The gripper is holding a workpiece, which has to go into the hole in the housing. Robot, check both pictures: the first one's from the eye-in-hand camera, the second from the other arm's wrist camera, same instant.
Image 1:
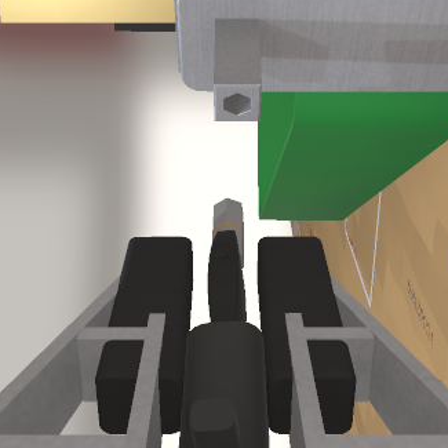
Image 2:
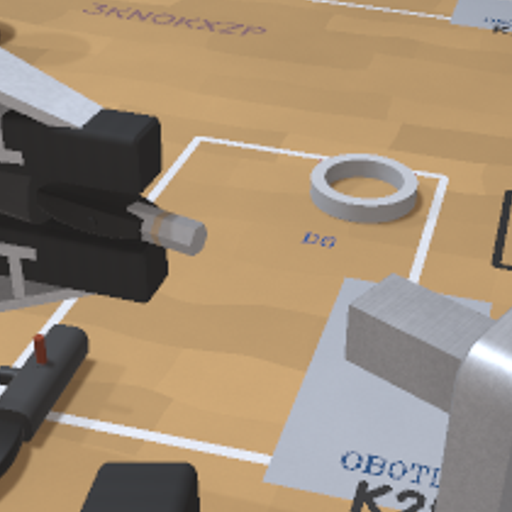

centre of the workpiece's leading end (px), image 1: x=228, y=209
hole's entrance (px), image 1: x=237, y=104
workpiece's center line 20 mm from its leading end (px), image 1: x=227, y=321
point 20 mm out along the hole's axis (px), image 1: x=238, y=195
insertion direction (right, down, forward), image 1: [0.01, -0.70, 0.71]
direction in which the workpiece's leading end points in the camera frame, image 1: [0.02, -0.54, 0.84]
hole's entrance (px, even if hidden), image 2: x=366, y=314
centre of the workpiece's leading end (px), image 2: x=199, y=239
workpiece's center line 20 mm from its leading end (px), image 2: x=73, y=198
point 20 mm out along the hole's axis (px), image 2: x=243, y=254
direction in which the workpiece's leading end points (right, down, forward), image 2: [0.91, 0.29, -0.31]
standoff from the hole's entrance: 25.0 mm
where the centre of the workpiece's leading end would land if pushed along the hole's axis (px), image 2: x=352, y=316
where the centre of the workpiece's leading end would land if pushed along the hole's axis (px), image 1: x=228, y=91
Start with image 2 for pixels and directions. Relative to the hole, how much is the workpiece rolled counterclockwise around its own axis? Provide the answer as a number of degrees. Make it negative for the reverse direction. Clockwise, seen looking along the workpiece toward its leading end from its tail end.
+7
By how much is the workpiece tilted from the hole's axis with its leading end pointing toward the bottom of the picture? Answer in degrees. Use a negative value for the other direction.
-7
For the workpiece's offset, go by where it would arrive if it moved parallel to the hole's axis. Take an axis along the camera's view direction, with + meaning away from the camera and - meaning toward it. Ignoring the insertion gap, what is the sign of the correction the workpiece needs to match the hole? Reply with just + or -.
+
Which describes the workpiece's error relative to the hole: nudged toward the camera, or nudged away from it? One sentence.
It's nudged toward the camera.
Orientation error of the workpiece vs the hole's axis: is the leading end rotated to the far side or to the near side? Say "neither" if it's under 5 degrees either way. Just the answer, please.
far side
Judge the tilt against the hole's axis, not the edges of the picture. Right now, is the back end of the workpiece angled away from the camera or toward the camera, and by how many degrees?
Toward the camera, 9 degrees
